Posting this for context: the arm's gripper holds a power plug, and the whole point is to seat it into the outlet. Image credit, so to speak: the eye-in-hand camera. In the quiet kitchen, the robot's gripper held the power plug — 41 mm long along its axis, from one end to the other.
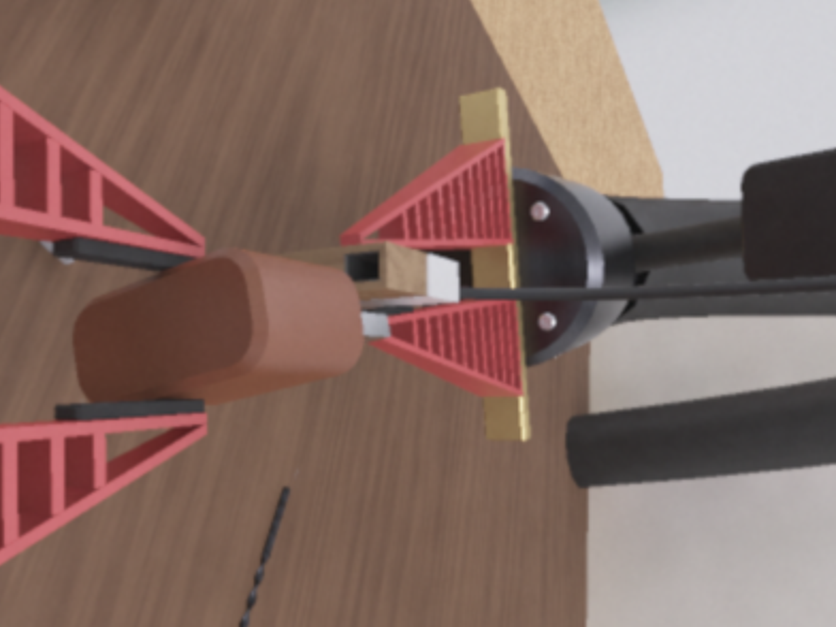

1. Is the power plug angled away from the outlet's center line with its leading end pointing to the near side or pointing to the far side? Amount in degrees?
1.4° to the near side
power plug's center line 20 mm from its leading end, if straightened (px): [257, 339]
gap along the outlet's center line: 6 mm
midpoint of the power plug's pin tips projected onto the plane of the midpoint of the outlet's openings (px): [346, 344]

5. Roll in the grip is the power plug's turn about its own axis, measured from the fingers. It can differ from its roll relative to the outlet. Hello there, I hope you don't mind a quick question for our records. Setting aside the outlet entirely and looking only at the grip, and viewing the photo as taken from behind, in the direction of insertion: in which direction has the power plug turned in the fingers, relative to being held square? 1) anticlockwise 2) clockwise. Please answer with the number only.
1
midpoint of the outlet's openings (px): [316, 271]

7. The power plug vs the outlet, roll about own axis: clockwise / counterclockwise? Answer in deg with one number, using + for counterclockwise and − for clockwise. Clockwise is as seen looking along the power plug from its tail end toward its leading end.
+10.3

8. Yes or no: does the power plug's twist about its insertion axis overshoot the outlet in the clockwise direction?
No

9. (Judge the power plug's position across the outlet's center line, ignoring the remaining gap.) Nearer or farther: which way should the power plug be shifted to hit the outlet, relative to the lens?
Farther

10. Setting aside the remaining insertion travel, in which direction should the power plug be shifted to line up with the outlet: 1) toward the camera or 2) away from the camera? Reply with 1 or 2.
2
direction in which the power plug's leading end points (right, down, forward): [0.49, 0.00, 0.87]
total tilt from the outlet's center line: 1.4°
